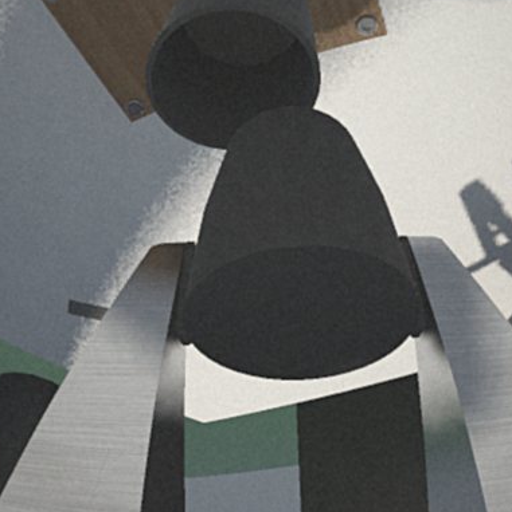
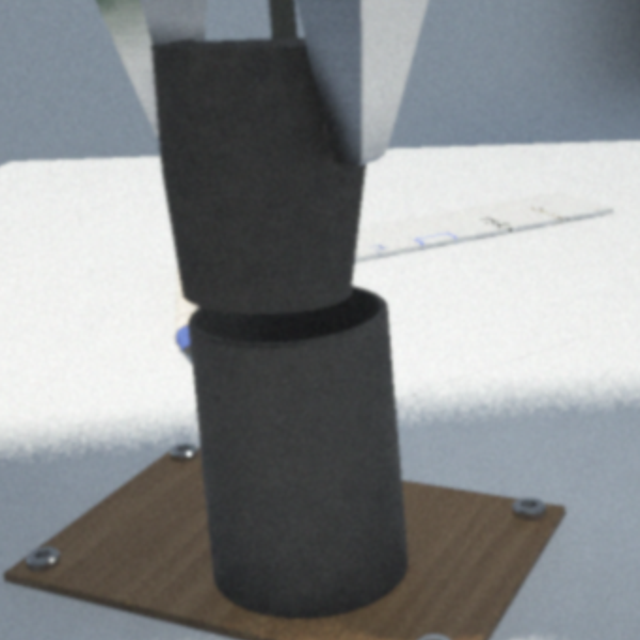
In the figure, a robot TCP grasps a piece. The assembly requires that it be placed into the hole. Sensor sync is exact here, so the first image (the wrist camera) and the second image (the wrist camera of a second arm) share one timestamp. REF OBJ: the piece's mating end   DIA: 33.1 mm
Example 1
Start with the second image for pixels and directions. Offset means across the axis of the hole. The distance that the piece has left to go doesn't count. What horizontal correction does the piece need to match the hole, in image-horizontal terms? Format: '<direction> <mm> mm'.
right 3.2 mm
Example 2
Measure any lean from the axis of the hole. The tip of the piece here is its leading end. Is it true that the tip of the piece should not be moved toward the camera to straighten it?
Yes
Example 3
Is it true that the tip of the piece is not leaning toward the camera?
No
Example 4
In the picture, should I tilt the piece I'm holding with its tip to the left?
No
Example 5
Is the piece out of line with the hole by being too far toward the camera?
Yes
